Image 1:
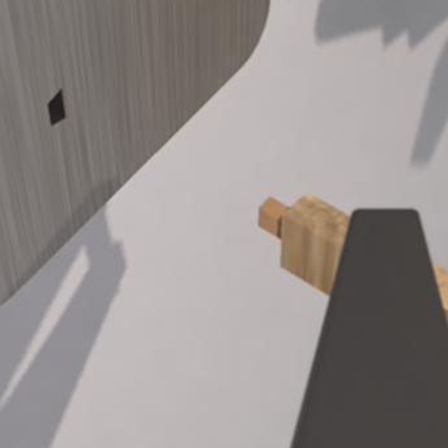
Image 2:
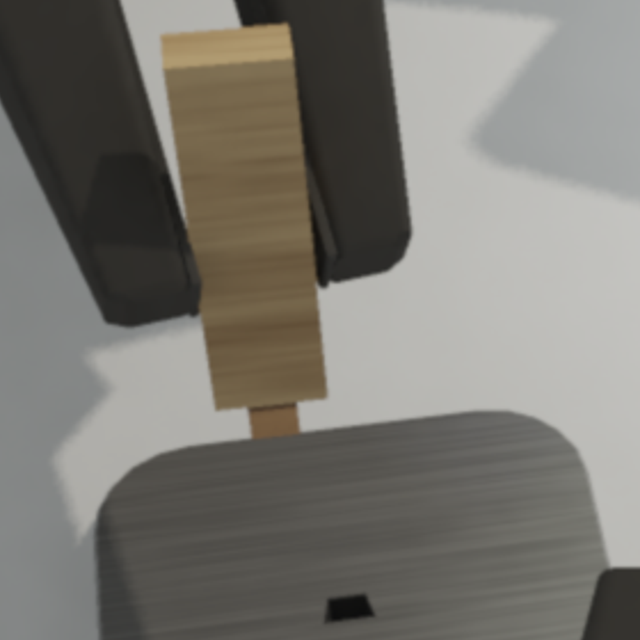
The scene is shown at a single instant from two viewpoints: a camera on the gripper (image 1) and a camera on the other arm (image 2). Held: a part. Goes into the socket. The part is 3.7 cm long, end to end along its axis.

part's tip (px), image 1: [263, 212]
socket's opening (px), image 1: [56, 109]
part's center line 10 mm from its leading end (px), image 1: [328, 250]
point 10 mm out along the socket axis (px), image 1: [122, 136]
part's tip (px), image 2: [275, 428]
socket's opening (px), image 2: [348, 607]
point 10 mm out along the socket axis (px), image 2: [340, 546]
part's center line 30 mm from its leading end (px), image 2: [236, 126]
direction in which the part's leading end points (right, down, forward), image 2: [-0.04, 0.73, 0.68]
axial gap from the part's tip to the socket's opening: 29.5 mm
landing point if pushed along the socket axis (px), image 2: [305, 624]
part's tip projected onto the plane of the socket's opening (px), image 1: [66, 128]

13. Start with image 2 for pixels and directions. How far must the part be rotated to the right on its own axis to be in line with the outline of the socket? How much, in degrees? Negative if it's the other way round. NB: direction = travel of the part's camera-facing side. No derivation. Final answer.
0

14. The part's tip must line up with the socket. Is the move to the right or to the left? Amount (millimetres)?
right, 4.2 mm

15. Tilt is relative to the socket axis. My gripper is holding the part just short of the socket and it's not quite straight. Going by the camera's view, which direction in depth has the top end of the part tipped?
Away from the camera

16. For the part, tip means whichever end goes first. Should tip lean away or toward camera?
away

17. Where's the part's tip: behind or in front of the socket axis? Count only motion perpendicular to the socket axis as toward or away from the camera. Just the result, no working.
in front

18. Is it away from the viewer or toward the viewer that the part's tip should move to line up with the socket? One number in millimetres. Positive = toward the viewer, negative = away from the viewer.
-1.2

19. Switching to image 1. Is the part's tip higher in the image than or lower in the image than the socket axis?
lower

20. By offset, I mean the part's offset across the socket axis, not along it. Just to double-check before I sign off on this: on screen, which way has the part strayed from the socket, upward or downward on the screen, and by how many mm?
Downward, 1.9 mm
